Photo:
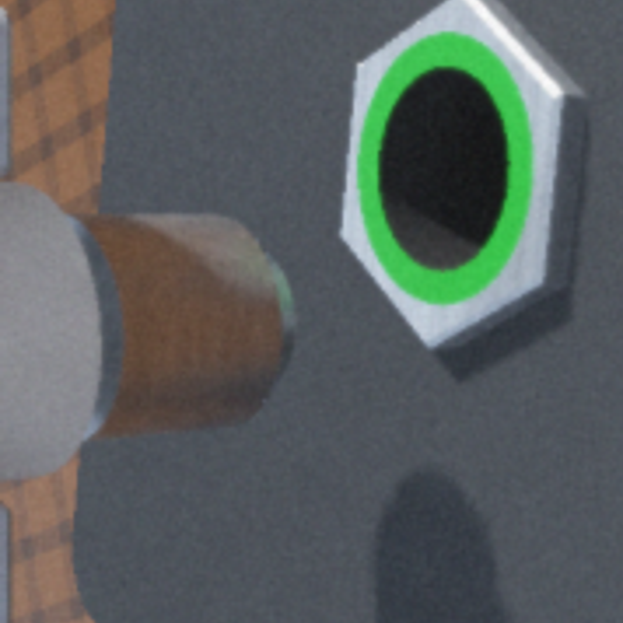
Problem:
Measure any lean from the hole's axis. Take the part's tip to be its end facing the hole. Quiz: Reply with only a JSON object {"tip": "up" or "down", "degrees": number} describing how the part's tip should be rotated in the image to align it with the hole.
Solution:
{"tip": "down", "degrees": 3}
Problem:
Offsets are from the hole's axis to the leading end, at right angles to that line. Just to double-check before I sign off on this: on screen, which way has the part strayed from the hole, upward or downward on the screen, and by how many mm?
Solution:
Downward, 11.4 mm
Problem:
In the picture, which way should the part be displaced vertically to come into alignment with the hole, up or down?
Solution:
Up
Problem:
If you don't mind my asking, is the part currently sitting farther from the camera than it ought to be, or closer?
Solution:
farther
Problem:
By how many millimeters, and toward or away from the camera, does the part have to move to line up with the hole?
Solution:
6.4 mm toward the camera.
